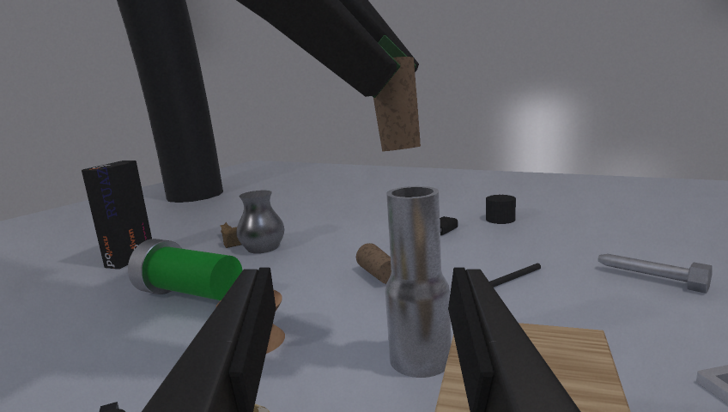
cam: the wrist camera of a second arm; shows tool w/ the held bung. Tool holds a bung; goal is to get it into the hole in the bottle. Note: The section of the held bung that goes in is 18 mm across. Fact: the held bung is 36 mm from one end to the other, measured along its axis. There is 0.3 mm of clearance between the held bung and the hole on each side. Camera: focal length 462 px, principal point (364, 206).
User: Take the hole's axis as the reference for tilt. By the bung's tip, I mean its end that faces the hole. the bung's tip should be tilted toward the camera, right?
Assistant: no

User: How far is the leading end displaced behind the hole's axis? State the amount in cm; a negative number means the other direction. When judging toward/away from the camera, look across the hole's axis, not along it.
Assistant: -0.25

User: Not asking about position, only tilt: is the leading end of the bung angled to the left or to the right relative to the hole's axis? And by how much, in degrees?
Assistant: right, 4.0 degrees

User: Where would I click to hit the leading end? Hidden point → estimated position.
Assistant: (401, 148)

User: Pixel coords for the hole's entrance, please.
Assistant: (412, 191)

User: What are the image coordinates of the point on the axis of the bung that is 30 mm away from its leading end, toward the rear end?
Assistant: (392, 77)

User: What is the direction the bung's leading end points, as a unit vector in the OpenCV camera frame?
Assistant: [0.13, 0.98, 0.14]

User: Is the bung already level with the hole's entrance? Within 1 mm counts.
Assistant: no

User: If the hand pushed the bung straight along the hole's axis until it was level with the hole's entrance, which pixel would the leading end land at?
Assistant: (403, 193)

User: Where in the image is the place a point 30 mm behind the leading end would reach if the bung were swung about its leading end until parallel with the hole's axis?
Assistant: (397, 76)

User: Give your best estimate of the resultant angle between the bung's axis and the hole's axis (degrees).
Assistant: 7.6 degrees
